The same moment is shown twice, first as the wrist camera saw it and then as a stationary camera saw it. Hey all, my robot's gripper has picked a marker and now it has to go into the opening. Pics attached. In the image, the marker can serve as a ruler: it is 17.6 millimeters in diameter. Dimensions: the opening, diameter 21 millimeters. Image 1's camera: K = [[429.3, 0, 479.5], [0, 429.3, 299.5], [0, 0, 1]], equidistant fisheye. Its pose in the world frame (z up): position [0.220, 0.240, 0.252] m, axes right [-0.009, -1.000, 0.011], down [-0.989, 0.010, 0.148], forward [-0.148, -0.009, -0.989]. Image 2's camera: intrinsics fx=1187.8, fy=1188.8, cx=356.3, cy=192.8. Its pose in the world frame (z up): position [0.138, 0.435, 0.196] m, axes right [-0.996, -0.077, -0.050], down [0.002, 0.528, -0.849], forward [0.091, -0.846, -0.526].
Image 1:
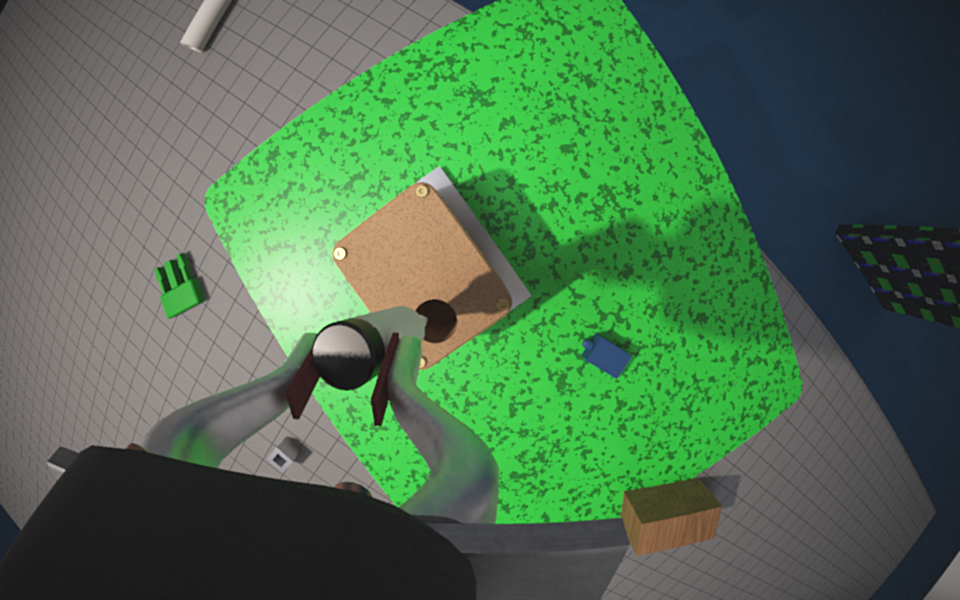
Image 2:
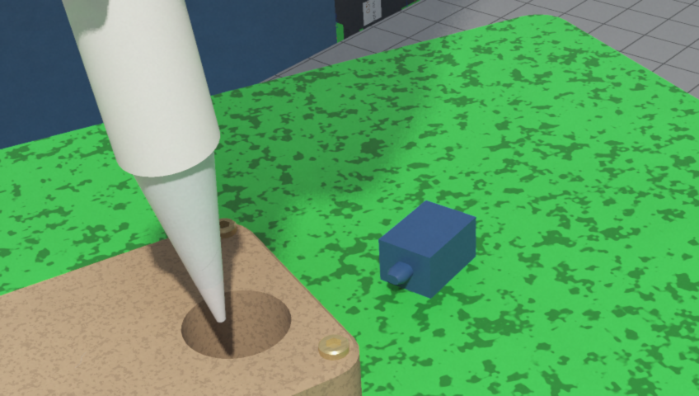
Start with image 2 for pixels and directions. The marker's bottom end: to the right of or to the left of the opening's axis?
Left

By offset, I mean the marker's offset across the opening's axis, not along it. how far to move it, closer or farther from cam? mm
farther, 3.2 mm

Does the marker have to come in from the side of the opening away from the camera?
No

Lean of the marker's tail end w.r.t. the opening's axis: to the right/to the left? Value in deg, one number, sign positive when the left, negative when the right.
7

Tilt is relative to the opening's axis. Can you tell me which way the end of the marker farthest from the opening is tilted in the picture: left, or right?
Left

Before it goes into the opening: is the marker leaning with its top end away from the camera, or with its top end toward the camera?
toward

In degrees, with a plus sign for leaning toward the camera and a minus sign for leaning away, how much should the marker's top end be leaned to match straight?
-5°

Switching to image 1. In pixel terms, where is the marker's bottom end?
(425, 319)

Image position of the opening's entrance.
(434, 321)

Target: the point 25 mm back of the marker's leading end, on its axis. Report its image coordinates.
(411, 325)

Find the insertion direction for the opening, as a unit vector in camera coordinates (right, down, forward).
[-0.01, -0.15, 0.99]

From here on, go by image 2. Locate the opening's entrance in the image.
(236, 323)

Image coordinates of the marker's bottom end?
(221, 318)

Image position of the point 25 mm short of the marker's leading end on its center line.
(189, 214)

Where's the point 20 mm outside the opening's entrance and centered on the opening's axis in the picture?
(224, 235)

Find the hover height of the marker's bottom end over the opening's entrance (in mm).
3.9 mm

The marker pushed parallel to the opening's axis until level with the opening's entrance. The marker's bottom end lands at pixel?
(223, 335)

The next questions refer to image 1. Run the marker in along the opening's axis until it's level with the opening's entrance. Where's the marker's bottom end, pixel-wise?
(426, 317)
